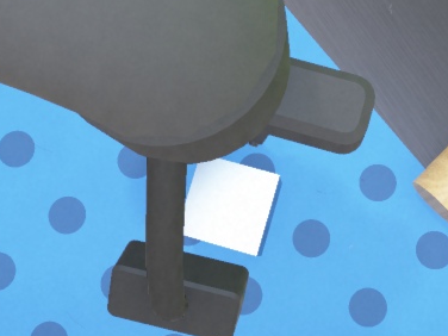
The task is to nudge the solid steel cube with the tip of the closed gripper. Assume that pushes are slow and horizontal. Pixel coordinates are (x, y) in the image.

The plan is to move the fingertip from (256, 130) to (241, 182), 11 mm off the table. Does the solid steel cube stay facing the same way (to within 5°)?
Yes.

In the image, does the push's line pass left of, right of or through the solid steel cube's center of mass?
Through it

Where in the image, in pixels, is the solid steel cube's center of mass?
(232, 206)

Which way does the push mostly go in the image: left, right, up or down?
down
